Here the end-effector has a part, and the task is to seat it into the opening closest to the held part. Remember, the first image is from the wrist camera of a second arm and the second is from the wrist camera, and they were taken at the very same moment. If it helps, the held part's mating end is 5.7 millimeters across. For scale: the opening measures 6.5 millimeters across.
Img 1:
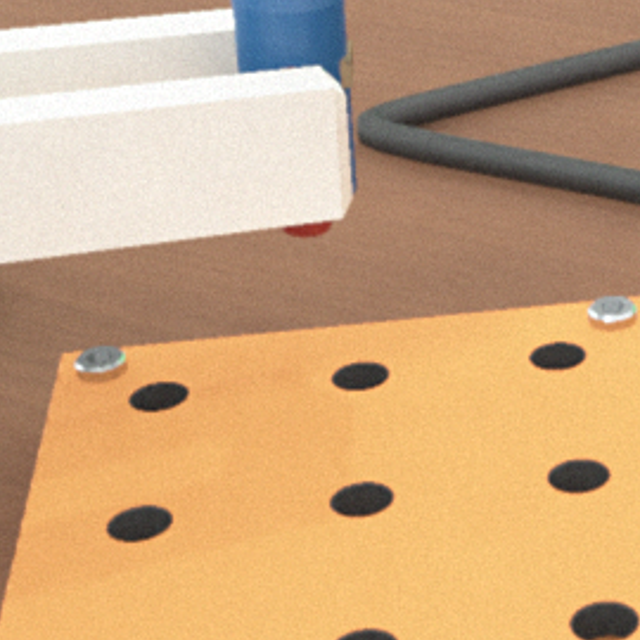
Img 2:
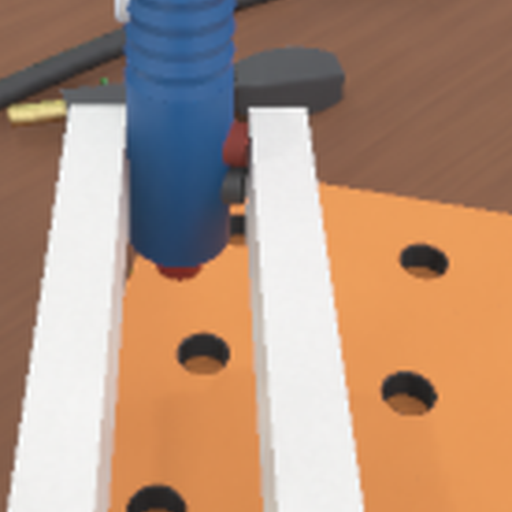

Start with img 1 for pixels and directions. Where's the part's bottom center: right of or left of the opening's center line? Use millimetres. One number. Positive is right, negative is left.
-4

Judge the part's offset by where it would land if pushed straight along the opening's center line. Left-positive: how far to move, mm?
-4 mm
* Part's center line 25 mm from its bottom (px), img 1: (289,15)
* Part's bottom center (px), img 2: (179,265)
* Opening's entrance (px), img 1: (360,376)
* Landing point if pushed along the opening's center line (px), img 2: (179,372)
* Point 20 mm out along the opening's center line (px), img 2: (205,240)
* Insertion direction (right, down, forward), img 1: [0.03, 0.83, 0.56]
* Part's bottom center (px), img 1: (306,227)

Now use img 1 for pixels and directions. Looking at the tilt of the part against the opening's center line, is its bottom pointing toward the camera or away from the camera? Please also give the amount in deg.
Toward, 1 deg
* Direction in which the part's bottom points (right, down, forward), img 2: [0.00, 0.87, 0.48]
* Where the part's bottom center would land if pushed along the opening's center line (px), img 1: (329,369)
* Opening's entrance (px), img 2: (203,353)
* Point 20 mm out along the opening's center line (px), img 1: (337,224)

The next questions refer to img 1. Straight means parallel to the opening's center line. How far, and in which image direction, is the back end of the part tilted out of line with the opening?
4° to the right

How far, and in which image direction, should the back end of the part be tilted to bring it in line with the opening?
4° to the left

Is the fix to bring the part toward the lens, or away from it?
Toward the lens, 3 mm.

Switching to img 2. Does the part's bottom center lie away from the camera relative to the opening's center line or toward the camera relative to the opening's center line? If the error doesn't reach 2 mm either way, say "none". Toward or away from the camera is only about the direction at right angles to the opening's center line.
Toward

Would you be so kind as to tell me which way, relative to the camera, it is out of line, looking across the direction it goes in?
Toward the camera
